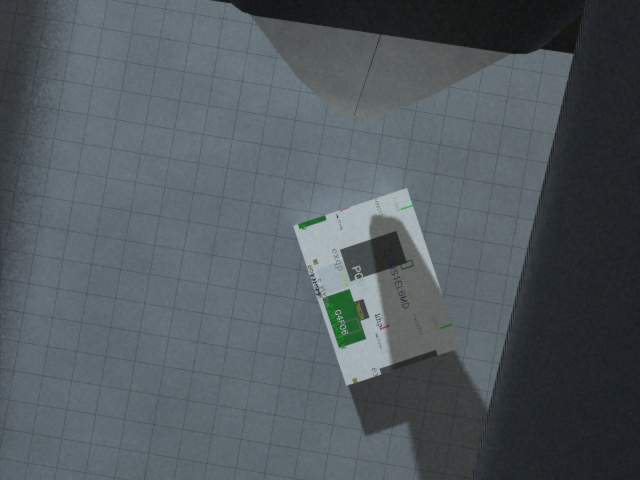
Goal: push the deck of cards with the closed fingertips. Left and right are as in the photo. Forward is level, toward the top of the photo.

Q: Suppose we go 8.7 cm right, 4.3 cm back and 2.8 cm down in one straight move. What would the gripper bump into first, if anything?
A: Nothing
